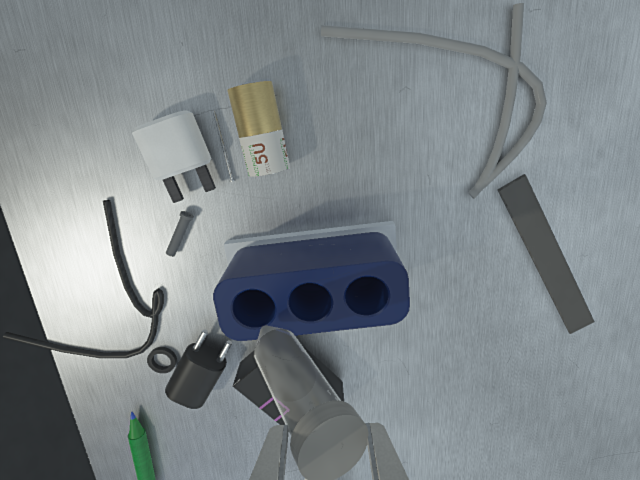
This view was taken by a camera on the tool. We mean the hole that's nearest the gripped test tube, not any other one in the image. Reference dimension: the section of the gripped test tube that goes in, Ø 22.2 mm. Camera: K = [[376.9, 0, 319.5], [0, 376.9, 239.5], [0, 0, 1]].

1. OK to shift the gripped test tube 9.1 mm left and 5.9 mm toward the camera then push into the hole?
No. Swing the gripped test tube's rear end 22° left and 9° away from the camera, pivoting on its tip. Then make that move, and guide it straight in.
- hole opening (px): (253,309)
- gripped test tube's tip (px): (265,330)
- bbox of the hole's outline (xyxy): [232, 290, 275, 328]
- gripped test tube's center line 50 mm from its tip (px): (297,385)
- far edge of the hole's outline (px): (248,327)
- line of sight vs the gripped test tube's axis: 33°
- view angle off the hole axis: 30°
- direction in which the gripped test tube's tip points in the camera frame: [-0.40, -0.26, 0.88]
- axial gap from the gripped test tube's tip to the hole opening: 7.7 mm
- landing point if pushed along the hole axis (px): (267,322)
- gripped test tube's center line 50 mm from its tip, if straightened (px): (249,396)
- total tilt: 23°
